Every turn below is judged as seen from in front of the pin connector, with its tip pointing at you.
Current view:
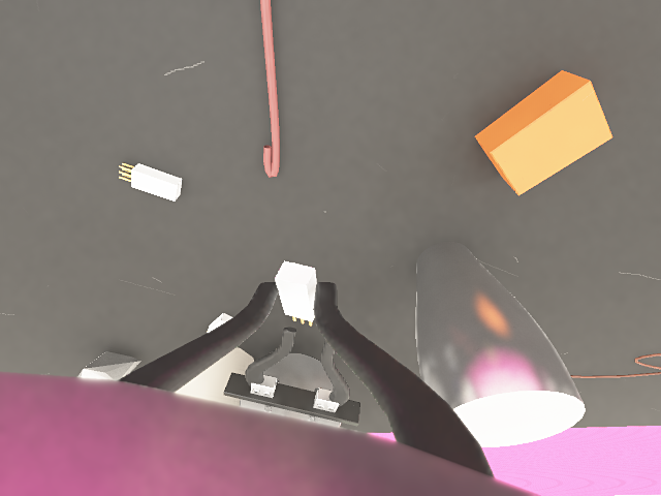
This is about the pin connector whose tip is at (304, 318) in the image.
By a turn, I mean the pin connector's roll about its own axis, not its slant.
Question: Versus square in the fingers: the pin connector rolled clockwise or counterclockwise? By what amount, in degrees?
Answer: counterclockwise, 17.9°
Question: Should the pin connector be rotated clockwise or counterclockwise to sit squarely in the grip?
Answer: clockwise
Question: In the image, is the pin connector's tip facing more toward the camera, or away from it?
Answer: away
